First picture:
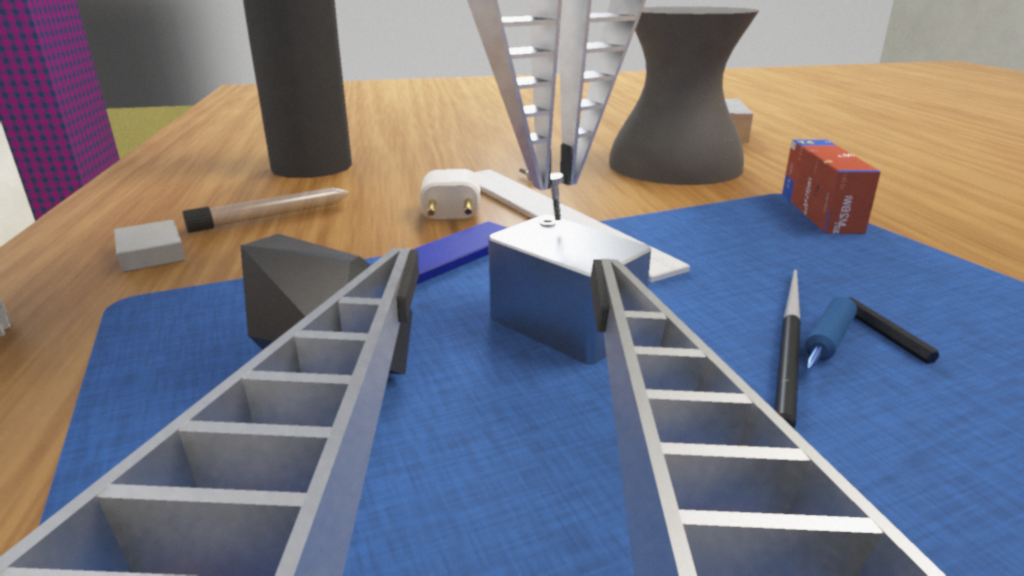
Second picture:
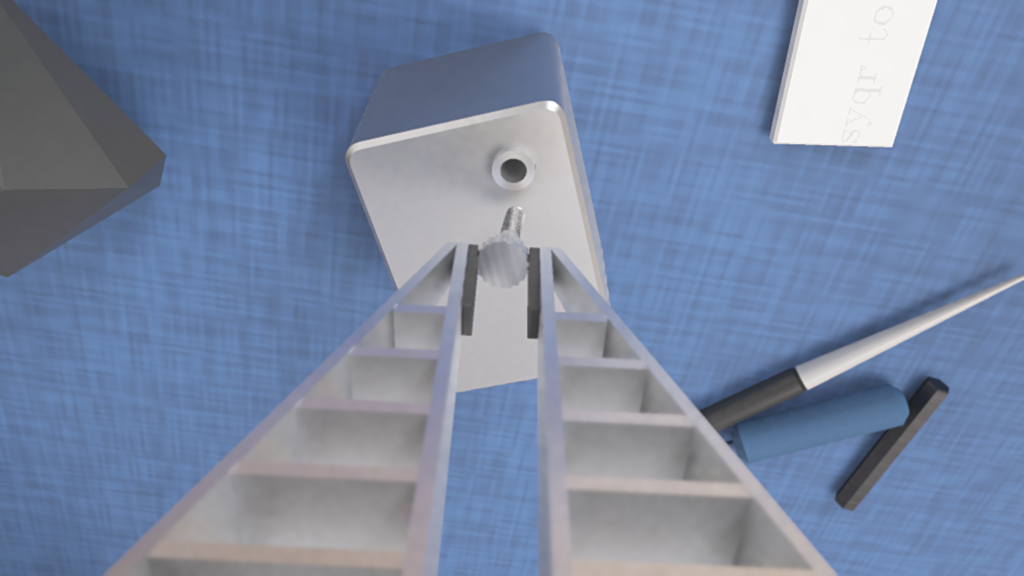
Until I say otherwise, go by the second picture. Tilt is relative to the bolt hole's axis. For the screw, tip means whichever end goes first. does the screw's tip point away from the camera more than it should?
yes
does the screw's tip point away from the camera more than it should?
yes
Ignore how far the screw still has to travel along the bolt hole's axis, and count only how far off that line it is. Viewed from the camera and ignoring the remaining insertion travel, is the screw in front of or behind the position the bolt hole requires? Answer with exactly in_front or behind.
behind
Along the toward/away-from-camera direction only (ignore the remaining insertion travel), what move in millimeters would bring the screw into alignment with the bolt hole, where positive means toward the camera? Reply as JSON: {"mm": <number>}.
{"mm": 6}
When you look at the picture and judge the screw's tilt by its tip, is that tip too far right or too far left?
The tip is too far right.
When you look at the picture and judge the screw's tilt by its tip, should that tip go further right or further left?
The tip should go further left.
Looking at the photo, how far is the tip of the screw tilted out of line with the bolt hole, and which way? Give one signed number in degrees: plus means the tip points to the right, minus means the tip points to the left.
5.4°
